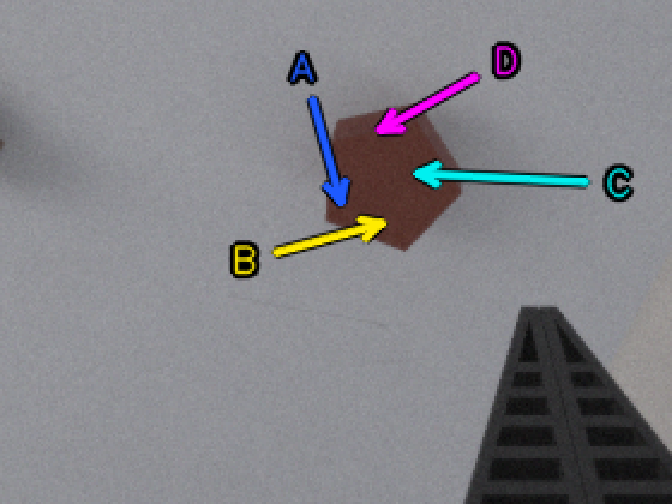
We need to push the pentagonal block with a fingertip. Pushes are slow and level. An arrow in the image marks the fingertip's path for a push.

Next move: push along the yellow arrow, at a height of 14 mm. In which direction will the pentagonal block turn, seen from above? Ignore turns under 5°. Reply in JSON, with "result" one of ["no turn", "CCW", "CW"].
{"result": "CCW"}
